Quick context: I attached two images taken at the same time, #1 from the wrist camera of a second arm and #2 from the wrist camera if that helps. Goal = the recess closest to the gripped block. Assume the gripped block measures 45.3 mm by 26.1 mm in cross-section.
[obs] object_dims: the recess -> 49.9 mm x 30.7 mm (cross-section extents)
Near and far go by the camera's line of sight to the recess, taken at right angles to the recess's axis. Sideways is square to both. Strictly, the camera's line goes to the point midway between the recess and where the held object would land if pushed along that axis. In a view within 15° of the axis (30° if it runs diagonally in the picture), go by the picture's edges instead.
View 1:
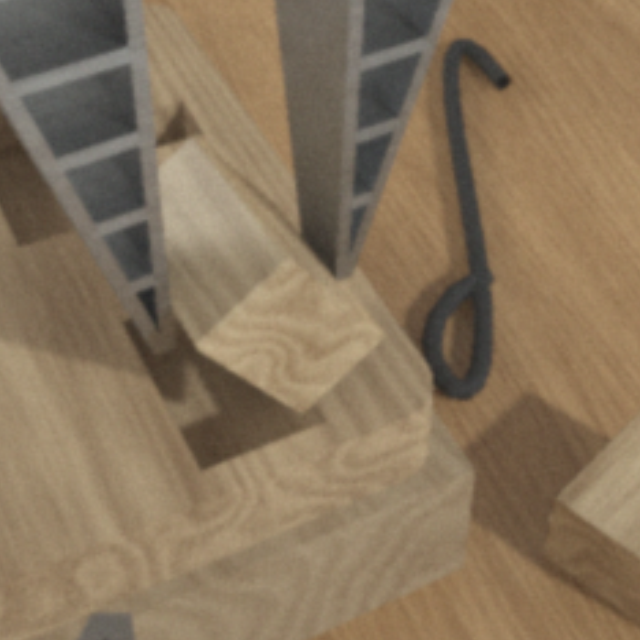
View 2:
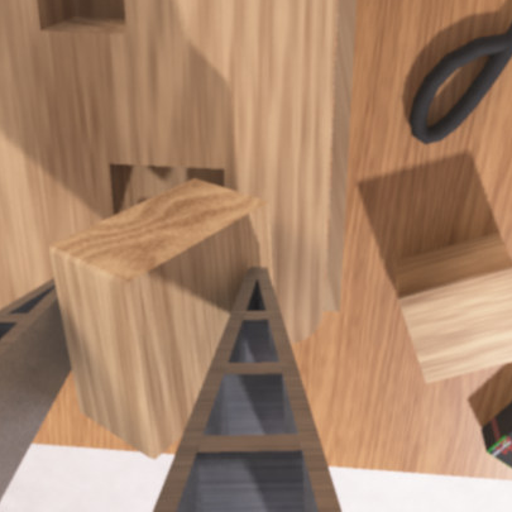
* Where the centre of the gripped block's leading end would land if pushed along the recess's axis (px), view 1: x=299, y=338
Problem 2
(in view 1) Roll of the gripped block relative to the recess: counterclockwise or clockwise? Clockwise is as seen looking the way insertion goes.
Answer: Counterclockwise
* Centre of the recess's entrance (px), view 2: x=171, y=247
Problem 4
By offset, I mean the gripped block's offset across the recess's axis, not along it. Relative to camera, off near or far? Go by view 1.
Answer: Far
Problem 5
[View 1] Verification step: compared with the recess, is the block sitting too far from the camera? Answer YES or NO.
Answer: YES
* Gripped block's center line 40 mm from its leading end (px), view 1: x=202, y=241
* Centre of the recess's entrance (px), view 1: x=221, y=370
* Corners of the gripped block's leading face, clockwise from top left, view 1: x=219, y=290, x=291, y=222, x=383, y=337, x=304, y=410
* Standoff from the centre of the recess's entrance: 9 mm
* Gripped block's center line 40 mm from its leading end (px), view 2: x=111, y=347
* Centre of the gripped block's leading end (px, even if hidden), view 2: x=238, y=264
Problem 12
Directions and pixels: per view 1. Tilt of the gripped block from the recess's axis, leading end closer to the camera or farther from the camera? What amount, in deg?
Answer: Farther, 15 degrees
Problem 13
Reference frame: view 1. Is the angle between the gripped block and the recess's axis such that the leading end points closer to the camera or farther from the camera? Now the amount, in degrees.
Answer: Farther, 15 degrees
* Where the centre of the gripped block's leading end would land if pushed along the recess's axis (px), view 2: x=243, y=247
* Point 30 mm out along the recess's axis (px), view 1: x=212, y=280
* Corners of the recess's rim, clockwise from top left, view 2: x=109, y=163, x=224, y=169, x=227, y=322, x=122, y=318
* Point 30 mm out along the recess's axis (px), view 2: x=136, y=312
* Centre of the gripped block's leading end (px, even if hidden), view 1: x=298, y=312
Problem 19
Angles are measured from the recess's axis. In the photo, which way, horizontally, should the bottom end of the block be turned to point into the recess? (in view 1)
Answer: Left
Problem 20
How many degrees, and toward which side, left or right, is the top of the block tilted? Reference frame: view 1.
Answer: 30 degrees, left
